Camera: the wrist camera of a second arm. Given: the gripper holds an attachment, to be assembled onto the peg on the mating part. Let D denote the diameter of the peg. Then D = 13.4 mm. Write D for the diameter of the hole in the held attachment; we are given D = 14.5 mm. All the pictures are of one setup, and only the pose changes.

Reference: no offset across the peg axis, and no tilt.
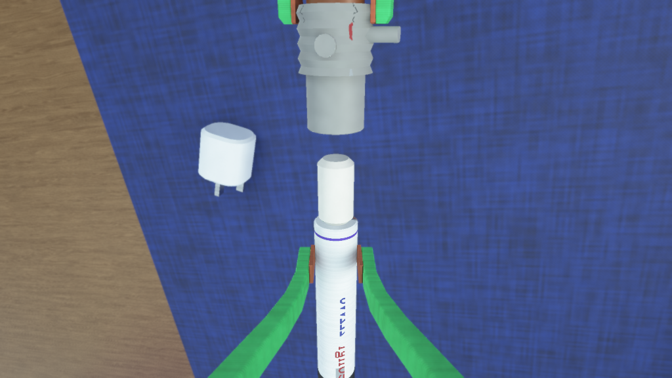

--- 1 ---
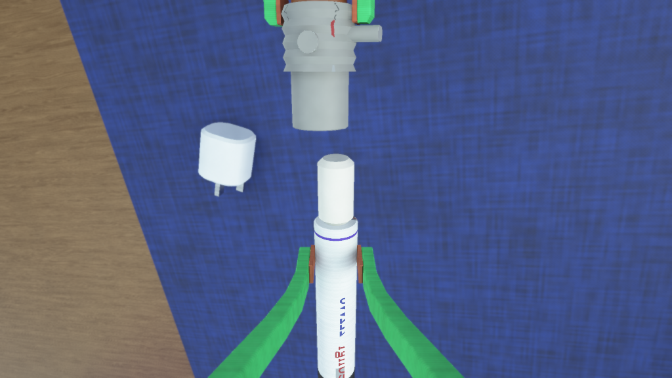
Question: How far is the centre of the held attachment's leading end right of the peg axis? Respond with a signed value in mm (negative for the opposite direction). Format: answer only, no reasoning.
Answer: -5.4
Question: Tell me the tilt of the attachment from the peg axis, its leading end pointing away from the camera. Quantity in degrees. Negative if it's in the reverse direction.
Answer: -5.0
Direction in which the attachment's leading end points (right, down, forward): [0.00, 0.95, 0.30]

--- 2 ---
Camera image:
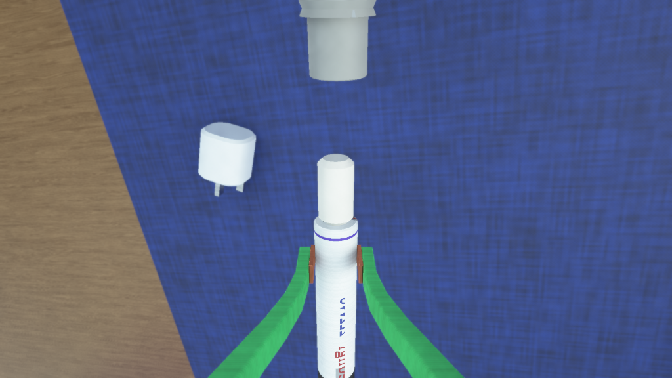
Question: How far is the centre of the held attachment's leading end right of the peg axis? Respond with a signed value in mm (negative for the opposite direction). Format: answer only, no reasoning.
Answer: +0.9
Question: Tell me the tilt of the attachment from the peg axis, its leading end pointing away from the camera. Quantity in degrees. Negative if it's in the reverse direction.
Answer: +4.8
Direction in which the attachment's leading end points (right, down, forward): [0.01, 0.89, 0.46]

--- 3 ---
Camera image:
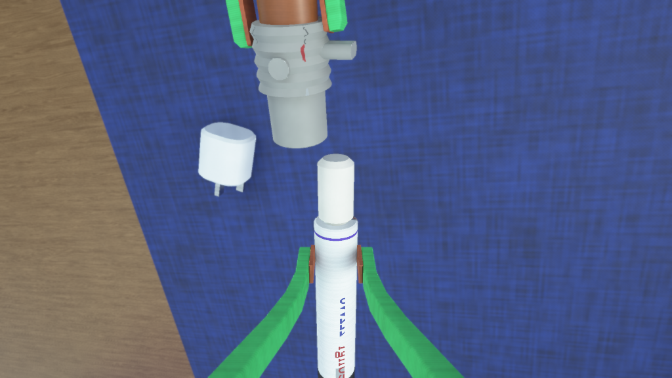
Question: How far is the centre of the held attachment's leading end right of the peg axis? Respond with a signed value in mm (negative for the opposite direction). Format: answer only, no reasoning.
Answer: -12.7
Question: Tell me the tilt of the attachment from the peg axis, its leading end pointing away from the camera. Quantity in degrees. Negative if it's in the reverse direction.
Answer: +9.3
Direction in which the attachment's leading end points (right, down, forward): [0.04, 0.85, 0.53]

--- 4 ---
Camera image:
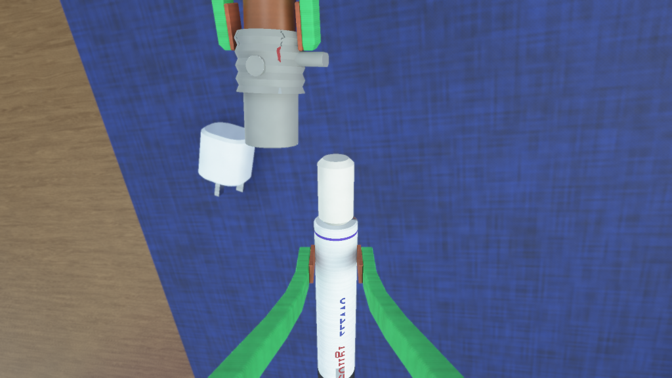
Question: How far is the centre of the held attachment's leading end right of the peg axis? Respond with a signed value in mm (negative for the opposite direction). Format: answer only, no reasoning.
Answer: -23.4
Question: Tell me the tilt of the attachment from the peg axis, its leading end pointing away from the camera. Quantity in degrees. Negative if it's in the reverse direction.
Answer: -6.3
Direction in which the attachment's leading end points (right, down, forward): [-0.03, 0.96, 0.28]
